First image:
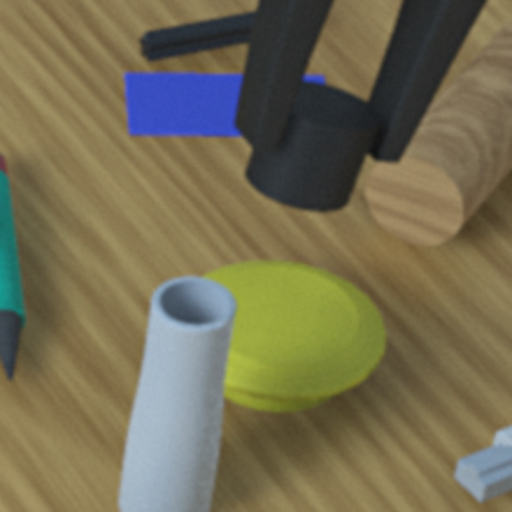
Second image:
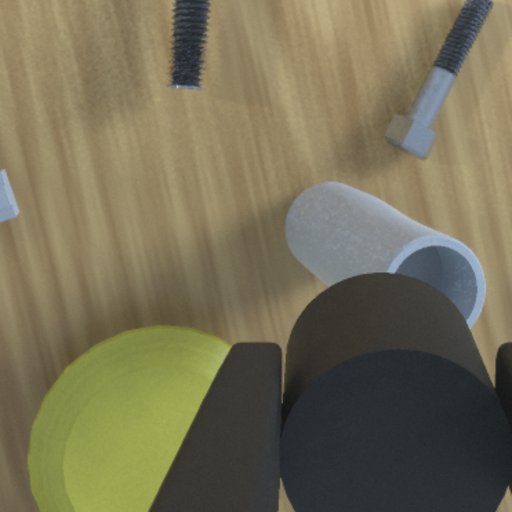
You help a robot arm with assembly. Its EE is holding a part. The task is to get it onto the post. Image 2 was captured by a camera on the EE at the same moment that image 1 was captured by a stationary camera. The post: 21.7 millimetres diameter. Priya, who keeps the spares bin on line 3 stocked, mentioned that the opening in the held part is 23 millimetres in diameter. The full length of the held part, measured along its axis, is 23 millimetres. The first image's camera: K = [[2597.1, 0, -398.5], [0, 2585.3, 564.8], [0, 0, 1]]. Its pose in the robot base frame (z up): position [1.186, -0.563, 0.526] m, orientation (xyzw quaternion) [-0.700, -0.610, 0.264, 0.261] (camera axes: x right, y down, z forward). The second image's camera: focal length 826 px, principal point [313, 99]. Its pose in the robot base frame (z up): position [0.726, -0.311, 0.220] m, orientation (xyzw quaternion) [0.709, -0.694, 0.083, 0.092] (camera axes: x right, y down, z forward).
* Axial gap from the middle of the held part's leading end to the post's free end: 34.4 mm
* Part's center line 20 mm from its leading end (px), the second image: [393, 443]
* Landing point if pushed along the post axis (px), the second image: [319, 300]
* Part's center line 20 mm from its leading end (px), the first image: [322, 115]
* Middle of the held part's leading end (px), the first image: [296, 187]
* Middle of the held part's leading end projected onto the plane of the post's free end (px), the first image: [277, 291]
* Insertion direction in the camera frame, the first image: [0.05, 0.69, 0.72]
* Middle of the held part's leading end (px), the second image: [380, 361]
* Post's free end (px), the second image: [434, 292]
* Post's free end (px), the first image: [194, 302]
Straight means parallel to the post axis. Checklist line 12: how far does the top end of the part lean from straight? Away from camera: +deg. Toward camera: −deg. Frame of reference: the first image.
14°
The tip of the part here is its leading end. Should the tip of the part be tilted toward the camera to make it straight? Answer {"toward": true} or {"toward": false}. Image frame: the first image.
{"toward": false}
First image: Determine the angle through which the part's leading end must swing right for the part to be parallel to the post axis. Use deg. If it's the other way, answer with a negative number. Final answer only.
9
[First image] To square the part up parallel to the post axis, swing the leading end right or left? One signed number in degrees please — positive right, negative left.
9
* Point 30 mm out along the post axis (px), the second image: [509, 339]
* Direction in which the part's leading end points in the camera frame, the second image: [0.00, -0.17, 0.98]
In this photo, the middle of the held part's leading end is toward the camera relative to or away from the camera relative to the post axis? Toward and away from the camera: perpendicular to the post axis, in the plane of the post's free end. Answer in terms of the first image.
Away
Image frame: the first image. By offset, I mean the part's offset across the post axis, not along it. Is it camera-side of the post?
No.
